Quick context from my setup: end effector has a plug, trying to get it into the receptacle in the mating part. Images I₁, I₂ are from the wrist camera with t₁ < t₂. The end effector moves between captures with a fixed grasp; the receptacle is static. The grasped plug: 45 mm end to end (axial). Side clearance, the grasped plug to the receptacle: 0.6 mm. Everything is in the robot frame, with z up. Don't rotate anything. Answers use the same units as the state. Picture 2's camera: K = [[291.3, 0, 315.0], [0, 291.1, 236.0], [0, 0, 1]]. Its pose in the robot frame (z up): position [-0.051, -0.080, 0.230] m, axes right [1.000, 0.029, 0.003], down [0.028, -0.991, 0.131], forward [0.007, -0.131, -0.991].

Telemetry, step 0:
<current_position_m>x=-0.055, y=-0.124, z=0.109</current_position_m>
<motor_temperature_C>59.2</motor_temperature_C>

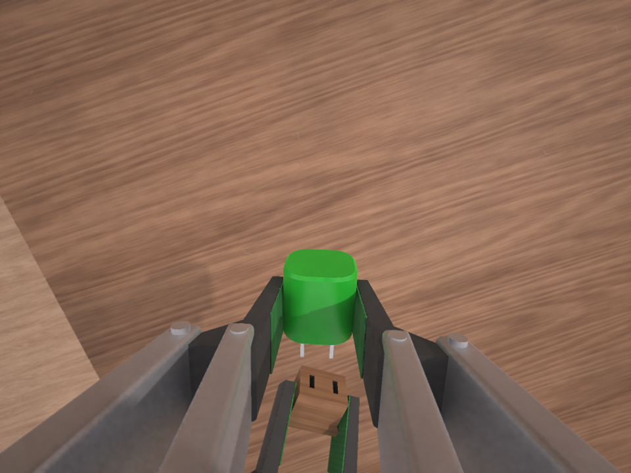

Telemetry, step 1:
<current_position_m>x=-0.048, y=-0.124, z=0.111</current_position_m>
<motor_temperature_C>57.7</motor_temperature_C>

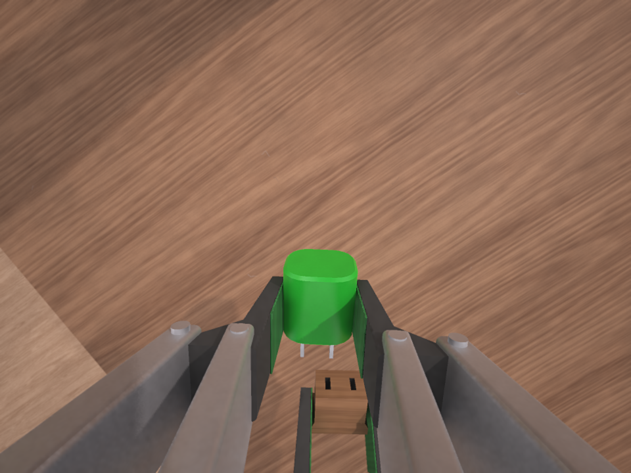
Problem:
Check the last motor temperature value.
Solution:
57.7 C

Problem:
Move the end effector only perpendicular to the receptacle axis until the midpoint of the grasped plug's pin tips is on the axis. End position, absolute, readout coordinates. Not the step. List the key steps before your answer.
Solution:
Now at x=-0.048, y=-0.124, z=0.111
Move by x=0.013, y=0.002, z=-0.009
x: -0.048 + 0.013 = -0.035
y: -0.124 + 0.002 = -0.122
z: 0.111 - 0.009 = 0.102
So: x=-0.035, y=-0.122, z=0.102

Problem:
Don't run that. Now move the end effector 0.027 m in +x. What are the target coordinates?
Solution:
x=-0.021, y=-0.124, z=0.111

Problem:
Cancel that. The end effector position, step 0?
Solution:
x=-0.055, y=-0.124, z=0.109
